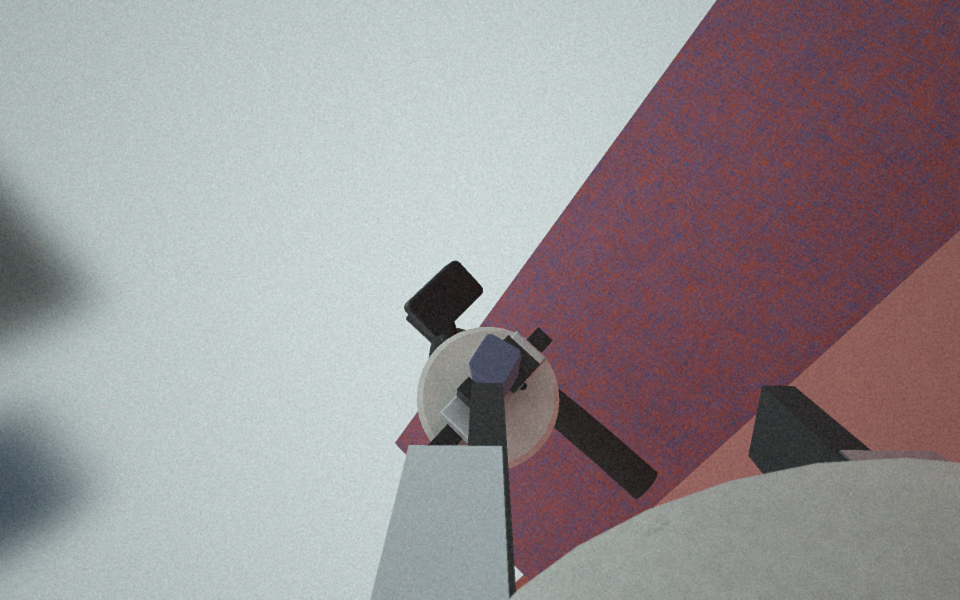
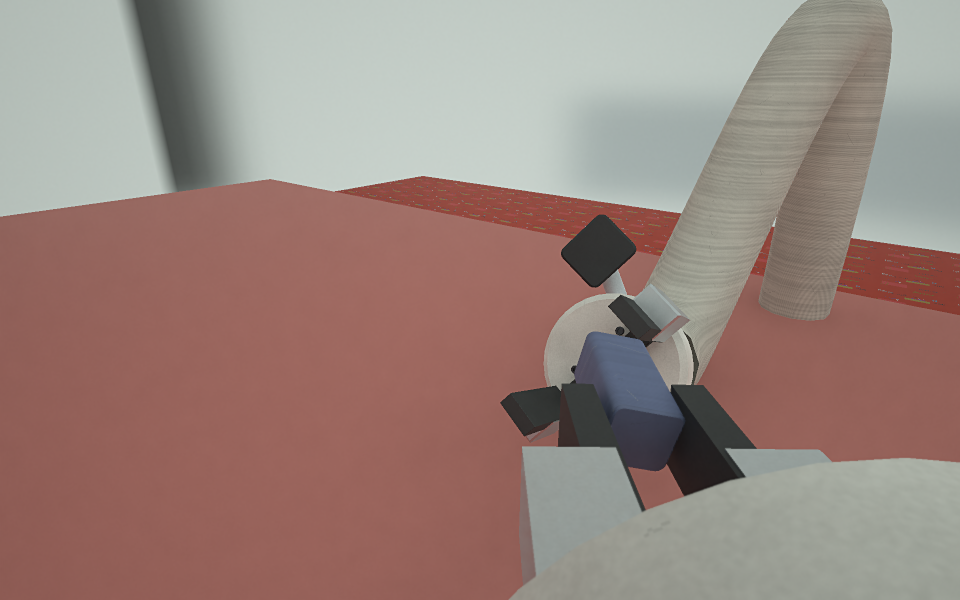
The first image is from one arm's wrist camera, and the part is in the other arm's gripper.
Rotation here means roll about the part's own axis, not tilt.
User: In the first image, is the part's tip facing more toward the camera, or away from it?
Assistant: toward
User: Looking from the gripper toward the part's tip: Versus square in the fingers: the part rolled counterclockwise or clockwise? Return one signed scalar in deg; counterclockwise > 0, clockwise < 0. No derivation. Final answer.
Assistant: -11
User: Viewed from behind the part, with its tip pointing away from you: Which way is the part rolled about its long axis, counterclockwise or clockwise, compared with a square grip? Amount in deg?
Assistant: clockwise, 11 degrees
